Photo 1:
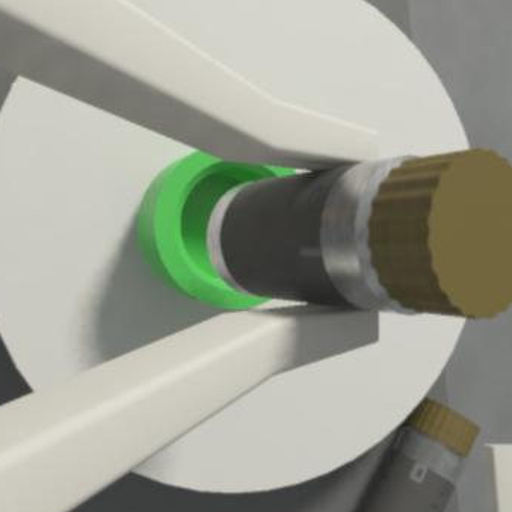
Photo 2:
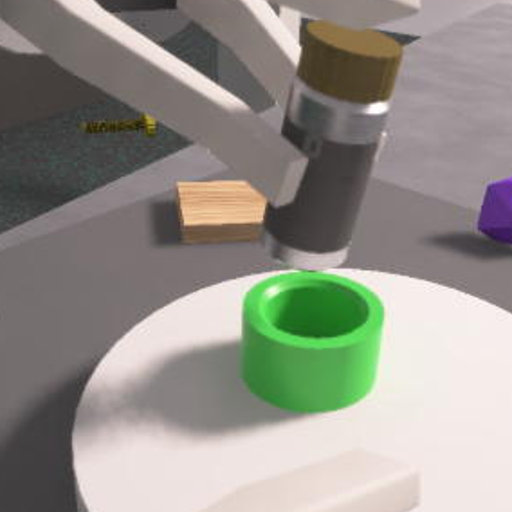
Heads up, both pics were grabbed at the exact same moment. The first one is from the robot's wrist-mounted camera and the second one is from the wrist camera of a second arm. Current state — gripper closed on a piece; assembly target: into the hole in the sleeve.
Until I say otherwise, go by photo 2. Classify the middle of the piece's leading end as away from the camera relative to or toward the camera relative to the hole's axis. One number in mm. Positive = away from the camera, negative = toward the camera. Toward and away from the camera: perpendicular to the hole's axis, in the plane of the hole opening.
0
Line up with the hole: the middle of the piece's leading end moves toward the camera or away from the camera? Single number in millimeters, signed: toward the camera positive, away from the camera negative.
0
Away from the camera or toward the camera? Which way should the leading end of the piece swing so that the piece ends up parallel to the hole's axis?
Toward
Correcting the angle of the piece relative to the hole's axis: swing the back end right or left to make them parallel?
Left
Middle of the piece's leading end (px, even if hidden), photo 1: [254, 238]
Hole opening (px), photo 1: [239, 225]
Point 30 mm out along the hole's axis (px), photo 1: [285, 222]
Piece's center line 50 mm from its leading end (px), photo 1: [413, 235]
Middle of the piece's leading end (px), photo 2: [302, 249]
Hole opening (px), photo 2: [314, 306]
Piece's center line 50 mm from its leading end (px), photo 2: [341, 92]
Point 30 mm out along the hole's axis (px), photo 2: [321, 218]
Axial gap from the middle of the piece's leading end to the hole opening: 20 mm
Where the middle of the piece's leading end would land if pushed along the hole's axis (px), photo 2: [298, 306]
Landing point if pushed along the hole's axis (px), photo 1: [227, 238]
